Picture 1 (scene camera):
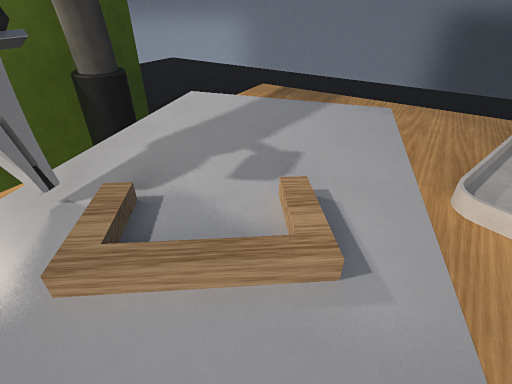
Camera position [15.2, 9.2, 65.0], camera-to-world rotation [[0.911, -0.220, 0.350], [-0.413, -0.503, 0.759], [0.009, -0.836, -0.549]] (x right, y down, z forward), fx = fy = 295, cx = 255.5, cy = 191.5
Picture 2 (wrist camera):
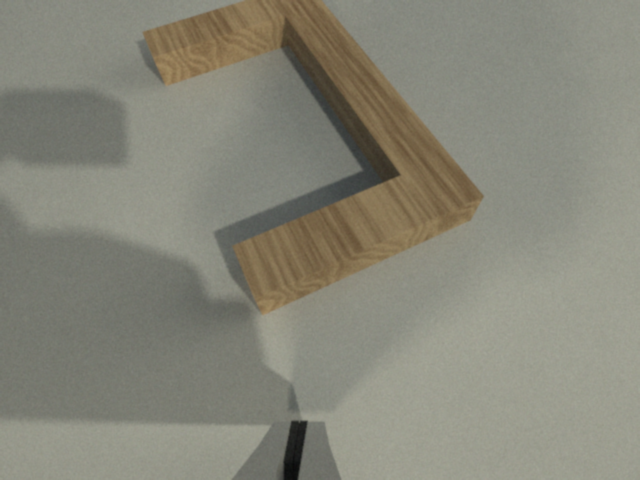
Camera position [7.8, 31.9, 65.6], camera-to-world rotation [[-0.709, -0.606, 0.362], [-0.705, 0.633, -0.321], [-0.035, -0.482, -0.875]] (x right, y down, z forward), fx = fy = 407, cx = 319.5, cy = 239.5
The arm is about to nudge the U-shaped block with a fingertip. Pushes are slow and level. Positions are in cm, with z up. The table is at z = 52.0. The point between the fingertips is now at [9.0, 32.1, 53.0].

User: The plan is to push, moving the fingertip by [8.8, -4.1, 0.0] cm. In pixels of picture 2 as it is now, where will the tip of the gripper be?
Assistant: [221, 176]

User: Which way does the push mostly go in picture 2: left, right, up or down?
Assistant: up

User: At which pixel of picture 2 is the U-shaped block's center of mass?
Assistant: [315, 106]

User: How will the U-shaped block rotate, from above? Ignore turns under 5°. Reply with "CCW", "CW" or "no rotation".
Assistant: CW

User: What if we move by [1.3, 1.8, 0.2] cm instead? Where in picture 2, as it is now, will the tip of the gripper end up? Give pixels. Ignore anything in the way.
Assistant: [220, 449]
